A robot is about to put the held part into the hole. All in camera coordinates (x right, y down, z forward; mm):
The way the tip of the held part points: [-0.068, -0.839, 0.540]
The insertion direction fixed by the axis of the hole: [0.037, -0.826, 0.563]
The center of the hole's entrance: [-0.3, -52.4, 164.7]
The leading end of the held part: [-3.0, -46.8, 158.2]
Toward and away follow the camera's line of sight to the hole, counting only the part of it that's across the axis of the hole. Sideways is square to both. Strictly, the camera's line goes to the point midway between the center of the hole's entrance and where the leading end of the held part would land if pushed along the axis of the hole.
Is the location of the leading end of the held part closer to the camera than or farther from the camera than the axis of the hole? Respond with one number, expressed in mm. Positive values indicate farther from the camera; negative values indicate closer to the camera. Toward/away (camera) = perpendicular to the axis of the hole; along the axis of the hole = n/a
-2.0
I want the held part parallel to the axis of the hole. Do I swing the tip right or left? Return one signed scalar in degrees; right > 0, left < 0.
6
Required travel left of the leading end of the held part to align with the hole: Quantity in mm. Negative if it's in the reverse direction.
-2.5
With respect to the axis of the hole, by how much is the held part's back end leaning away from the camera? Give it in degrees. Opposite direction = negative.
1
